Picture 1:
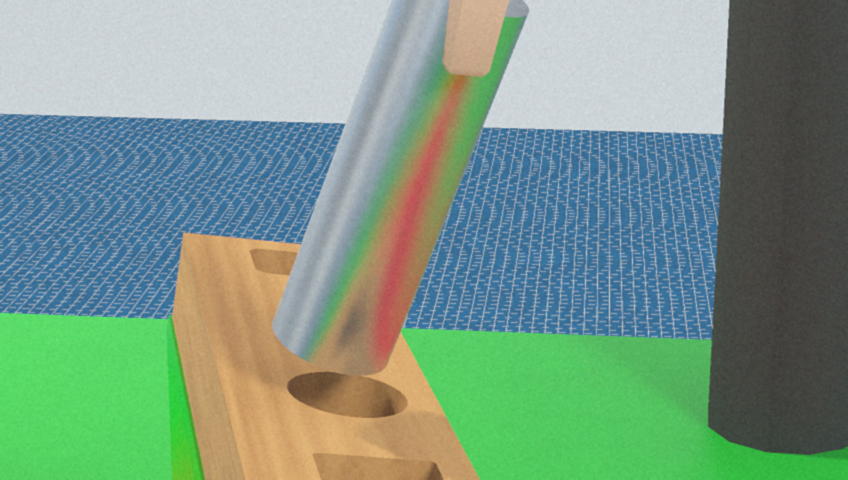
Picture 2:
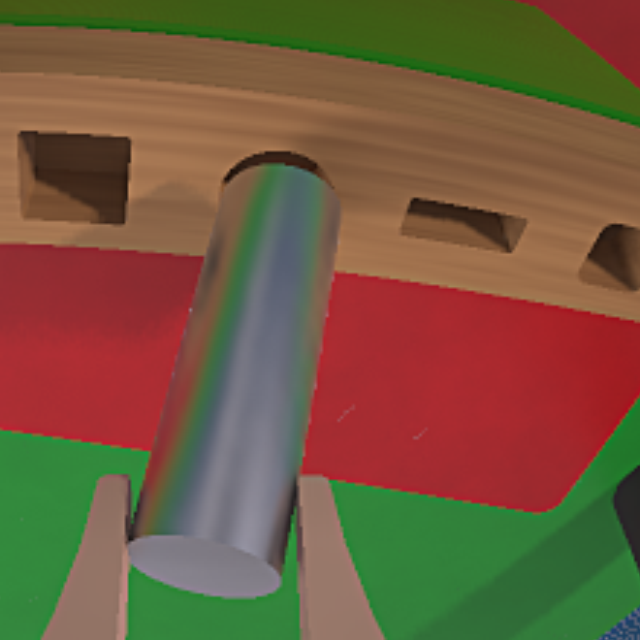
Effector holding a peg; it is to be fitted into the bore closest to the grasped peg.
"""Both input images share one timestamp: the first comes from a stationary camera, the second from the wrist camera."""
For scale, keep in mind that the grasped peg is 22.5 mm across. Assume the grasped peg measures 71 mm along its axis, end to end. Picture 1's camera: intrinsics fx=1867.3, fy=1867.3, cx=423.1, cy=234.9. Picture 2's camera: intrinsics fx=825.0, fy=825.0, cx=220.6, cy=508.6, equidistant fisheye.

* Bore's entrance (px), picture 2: (276, 197)
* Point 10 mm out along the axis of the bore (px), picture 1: (355, 343)
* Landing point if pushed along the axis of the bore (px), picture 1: (322, 392)
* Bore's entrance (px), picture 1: (347, 394)
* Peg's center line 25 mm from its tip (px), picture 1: (376, 223)
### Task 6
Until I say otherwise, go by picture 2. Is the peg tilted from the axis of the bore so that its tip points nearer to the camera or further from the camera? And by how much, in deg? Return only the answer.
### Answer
6° nearer
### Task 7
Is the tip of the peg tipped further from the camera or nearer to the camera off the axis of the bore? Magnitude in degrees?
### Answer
6° nearer
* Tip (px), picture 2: (281, 209)
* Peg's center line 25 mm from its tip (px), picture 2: (259, 311)
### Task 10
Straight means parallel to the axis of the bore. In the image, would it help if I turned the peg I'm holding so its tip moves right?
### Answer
No
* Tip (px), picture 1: (330, 341)
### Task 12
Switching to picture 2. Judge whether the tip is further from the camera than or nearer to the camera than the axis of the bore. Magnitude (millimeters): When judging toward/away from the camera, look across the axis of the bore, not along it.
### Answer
4.7 mm nearer
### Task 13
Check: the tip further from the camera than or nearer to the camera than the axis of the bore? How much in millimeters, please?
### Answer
4.7 mm nearer
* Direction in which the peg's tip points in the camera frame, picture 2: [0.19, -0.89, 0.41]
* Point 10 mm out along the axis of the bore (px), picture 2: (278, 228)
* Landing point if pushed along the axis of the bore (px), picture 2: (278, 178)
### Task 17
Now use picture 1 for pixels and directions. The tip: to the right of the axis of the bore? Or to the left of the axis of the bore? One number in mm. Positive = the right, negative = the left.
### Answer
-4.6
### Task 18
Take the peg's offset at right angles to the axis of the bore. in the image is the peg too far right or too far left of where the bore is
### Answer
too far left
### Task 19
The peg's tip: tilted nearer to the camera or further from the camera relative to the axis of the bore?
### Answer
Further
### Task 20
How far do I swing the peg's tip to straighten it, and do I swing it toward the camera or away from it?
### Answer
8°, toward the camera
